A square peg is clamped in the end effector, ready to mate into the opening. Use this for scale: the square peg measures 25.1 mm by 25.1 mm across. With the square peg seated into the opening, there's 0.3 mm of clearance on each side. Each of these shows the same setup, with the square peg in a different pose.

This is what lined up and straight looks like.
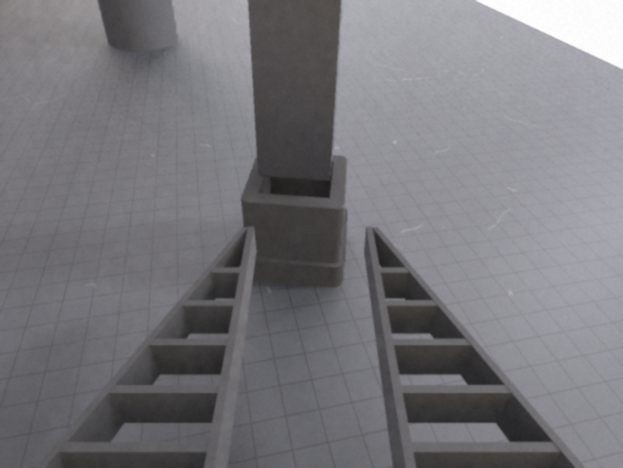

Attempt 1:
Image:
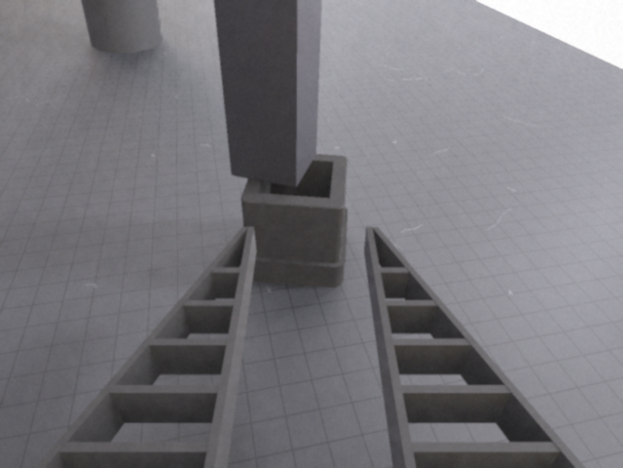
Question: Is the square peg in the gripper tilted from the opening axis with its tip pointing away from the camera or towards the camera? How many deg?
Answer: 0 degrees
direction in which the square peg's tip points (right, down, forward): [-0.02, 0.77, 0.63]

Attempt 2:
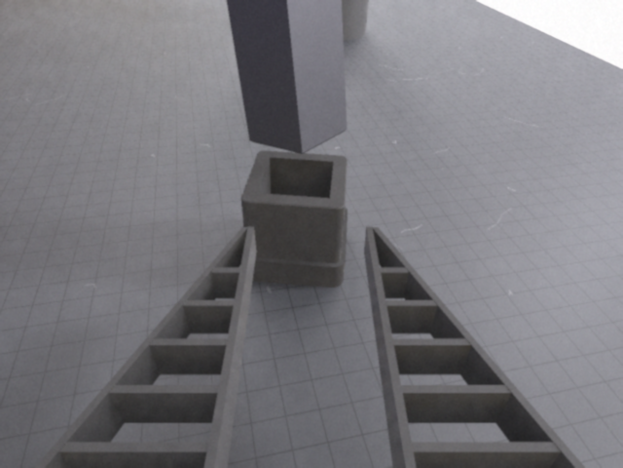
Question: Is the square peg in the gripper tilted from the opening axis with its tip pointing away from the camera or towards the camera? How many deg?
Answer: towards, 7 degrees
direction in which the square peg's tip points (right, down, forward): [0.09, 0.84, 0.53]

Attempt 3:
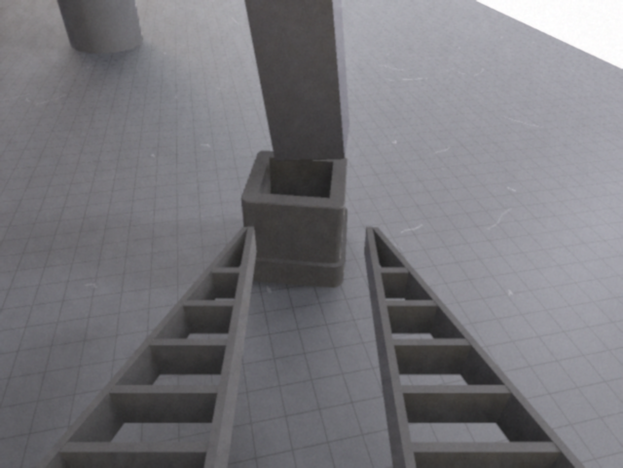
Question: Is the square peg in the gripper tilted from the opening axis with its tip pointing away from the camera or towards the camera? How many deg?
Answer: 0 degrees
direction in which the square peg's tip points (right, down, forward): [0.12, 0.77, 0.63]
